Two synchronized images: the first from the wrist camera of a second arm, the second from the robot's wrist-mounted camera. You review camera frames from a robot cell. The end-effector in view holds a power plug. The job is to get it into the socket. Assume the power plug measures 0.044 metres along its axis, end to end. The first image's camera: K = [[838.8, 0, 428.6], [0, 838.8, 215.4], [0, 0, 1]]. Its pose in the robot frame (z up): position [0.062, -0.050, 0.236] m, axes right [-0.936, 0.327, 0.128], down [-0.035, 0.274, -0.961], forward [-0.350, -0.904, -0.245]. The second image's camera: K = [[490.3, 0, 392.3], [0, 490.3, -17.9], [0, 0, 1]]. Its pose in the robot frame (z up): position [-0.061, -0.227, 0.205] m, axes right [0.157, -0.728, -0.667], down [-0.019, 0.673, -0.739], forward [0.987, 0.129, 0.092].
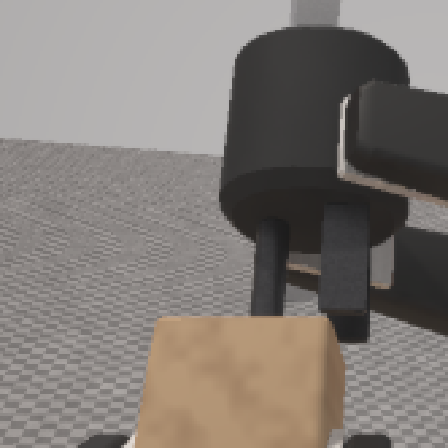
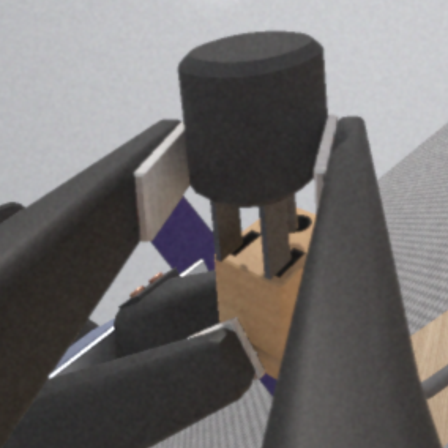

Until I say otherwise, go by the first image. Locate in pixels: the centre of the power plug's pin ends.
(308, 328)

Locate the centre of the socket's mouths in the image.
(257, 343)

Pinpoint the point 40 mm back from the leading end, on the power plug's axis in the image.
(322, 90)

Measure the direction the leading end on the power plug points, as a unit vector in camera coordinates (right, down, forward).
[0.01, 0.90, -0.45]

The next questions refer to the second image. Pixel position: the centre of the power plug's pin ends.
(270, 245)

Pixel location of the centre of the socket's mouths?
(280, 238)

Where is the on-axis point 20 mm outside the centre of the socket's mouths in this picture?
(276, 156)

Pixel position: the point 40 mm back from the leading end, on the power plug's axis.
(254, 64)

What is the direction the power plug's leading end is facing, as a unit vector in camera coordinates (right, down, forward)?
[0.05, 0.99, 0.13]

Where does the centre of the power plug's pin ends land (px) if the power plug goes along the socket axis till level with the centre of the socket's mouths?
(270, 259)

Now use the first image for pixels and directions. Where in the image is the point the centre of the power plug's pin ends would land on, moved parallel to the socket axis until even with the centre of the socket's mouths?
(306, 350)

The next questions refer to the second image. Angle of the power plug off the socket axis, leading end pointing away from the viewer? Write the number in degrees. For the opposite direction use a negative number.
-2.1

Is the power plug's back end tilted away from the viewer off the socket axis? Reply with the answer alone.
yes

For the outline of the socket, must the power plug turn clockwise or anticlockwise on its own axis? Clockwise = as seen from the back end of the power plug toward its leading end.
clockwise

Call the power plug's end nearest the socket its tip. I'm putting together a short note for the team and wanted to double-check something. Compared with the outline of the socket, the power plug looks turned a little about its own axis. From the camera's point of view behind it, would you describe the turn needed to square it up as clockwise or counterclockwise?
Clockwise

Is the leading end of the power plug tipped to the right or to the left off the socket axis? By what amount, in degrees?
right, 1.3°

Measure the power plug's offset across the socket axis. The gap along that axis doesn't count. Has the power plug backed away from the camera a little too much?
No

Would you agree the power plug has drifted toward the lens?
Yes
